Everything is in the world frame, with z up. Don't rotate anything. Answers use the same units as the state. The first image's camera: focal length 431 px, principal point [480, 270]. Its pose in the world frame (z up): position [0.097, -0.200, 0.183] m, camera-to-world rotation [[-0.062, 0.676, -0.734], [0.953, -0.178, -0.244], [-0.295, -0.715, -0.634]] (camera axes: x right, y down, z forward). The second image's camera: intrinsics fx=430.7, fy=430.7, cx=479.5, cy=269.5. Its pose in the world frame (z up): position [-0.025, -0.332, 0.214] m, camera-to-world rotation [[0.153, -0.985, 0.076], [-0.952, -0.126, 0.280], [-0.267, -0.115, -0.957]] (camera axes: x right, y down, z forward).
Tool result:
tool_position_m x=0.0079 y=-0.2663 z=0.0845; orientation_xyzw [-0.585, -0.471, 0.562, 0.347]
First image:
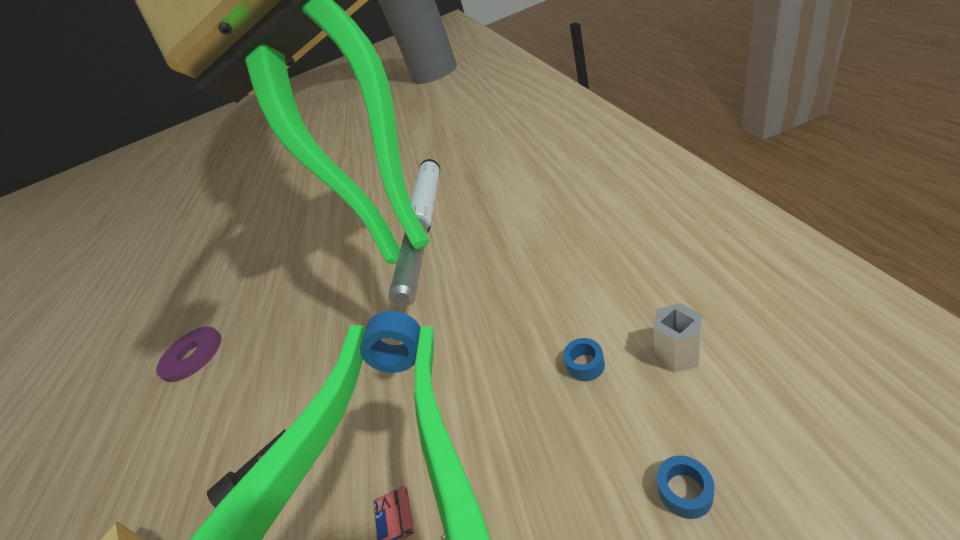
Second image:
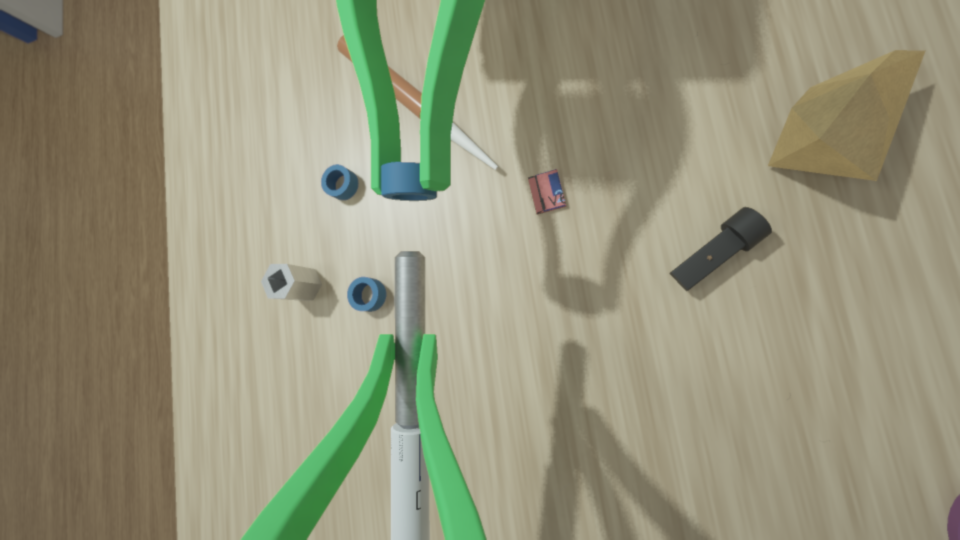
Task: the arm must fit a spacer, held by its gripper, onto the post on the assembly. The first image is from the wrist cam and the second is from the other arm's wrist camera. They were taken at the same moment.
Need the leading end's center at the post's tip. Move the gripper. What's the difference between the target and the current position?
x=-0.0177 y=-0.0022 z=-0.0023

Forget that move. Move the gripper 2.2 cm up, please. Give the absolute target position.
x=0.0079 y=-0.2663 z=0.1065
